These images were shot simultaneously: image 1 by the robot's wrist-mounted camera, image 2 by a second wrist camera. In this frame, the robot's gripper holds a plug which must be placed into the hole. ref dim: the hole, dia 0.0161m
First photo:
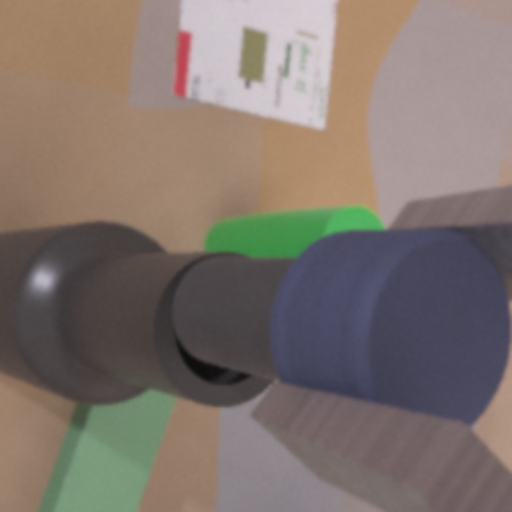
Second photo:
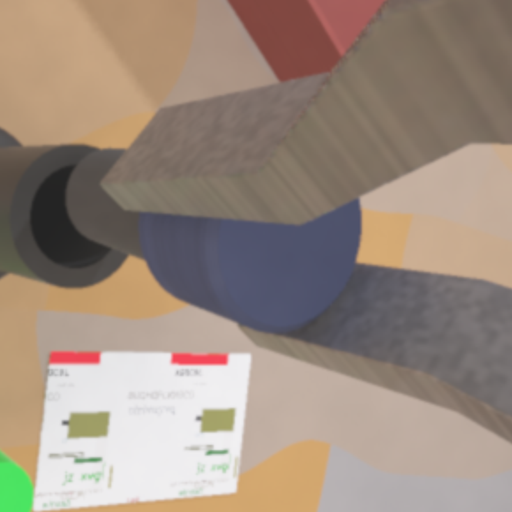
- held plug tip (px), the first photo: (219,310)
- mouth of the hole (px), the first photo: (226,329)
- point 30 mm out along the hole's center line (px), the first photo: (346,345)
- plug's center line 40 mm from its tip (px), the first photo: (423,336)
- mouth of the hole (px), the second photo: (77,216)
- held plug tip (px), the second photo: (109,195)
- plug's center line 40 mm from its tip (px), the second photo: (276,233)
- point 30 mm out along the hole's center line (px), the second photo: (187,229)
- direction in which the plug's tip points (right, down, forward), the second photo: [-0.49, -0.14, 0.86]
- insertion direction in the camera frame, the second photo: [-0.52, -0.06, 0.85]
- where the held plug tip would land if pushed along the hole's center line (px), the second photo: (95,194)
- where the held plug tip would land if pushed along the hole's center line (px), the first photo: (205,309)
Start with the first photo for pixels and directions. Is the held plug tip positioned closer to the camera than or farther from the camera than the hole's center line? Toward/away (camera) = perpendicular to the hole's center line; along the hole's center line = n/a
closer
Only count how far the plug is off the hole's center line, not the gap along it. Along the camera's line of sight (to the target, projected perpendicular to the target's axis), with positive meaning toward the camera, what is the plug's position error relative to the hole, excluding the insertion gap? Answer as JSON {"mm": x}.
{"mm": 4}
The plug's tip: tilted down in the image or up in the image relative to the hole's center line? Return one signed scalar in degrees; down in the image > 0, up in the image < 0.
-1
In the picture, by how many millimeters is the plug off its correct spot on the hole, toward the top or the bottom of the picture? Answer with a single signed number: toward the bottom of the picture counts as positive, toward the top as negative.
-3 mm
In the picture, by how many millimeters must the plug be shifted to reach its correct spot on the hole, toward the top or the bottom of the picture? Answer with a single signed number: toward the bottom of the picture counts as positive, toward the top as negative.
+3 mm
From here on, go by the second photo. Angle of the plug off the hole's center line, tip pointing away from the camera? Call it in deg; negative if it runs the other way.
+1
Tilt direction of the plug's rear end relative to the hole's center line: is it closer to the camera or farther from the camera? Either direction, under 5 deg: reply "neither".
neither
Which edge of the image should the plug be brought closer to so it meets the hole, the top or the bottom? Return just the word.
bottom
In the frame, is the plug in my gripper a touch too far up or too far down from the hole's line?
up
